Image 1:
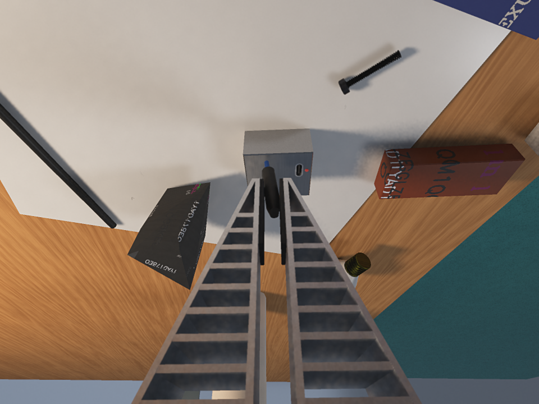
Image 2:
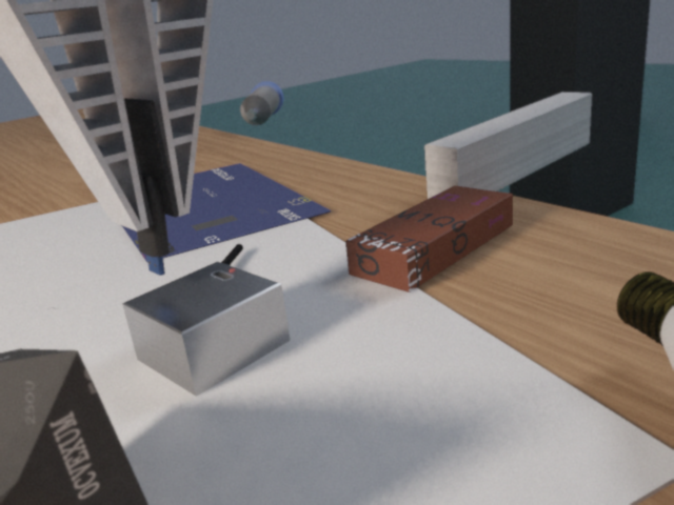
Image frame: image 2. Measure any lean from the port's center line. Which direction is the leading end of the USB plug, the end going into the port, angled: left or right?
left
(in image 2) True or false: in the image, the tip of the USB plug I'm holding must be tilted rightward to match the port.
True
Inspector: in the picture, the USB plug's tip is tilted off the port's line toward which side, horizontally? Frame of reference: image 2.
Left
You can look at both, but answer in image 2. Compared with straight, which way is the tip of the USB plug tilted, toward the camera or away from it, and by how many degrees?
Toward the camera, 3°
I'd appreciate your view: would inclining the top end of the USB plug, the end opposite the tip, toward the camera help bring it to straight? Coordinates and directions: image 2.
Yes
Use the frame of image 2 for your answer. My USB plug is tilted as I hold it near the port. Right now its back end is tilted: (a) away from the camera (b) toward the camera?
a
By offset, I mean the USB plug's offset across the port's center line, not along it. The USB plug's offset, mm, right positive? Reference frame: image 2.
-21 mm
